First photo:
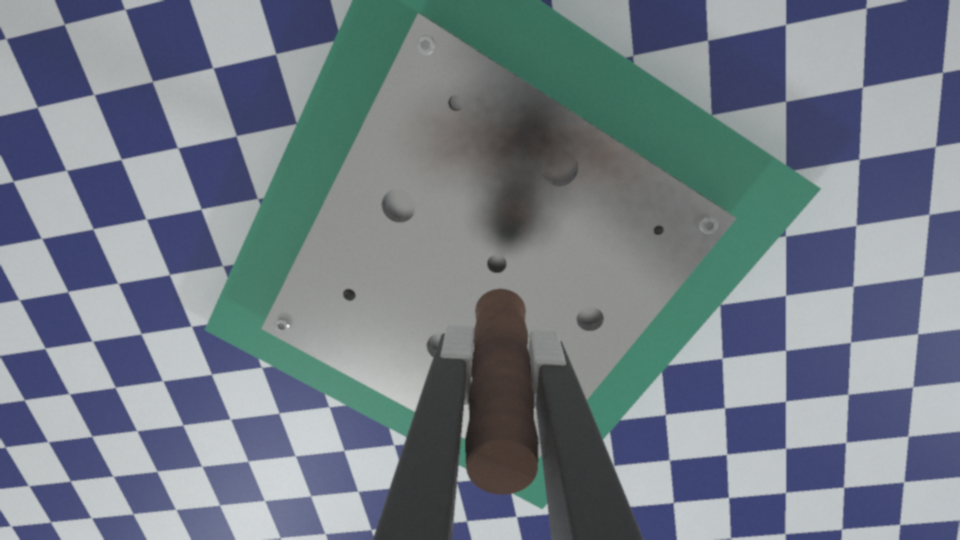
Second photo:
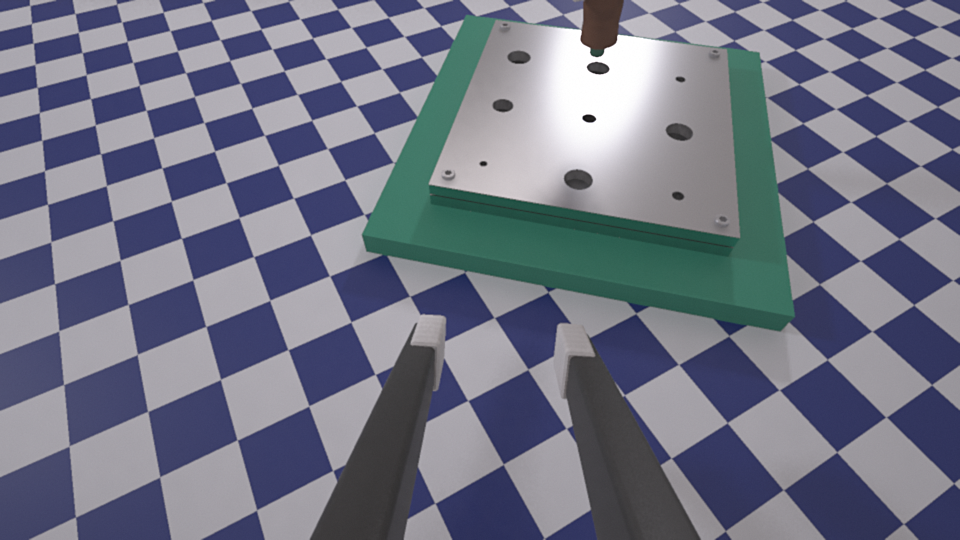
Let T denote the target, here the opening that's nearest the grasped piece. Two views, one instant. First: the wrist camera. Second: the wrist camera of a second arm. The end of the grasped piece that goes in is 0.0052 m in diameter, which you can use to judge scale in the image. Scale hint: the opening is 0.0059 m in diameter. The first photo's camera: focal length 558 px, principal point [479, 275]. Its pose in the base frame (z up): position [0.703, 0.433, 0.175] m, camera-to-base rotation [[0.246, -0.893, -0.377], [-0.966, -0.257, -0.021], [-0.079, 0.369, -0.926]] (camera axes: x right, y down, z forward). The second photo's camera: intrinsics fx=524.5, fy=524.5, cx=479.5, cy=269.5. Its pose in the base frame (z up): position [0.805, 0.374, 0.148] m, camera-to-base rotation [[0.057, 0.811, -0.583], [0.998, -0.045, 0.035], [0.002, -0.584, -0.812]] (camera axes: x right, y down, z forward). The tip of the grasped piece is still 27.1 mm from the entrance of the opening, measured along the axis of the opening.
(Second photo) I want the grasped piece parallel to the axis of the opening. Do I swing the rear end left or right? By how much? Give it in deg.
right, 4°
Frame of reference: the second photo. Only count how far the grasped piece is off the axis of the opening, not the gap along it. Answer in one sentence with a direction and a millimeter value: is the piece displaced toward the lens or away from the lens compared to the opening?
It is displaced 1.2 mm toward the lens.
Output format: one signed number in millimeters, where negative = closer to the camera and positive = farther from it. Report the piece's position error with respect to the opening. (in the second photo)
-1.2
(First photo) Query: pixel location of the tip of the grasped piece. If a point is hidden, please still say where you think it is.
[500, 301]
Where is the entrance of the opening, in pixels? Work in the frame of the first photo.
[496, 264]
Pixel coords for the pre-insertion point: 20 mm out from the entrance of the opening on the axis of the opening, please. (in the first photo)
[493, 290]
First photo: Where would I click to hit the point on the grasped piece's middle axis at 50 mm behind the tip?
[501, 434]
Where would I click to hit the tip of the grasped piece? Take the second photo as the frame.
[596, 54]
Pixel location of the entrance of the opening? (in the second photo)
[589, 118]
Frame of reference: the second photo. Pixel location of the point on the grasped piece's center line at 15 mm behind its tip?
[602, 9]
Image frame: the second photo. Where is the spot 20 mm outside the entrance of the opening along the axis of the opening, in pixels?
[598, 71]
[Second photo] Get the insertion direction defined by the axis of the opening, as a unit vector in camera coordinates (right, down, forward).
[0.00, 0.58, 0.81]
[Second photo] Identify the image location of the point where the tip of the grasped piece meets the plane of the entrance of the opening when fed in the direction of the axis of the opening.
[583, 119]
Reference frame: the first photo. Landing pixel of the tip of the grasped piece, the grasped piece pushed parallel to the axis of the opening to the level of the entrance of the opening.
[504, 264]
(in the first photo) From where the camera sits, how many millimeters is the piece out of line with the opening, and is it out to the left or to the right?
2.2 mm, to the right
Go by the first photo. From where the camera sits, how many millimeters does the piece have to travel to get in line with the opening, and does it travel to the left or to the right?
2.2 mm, to the left
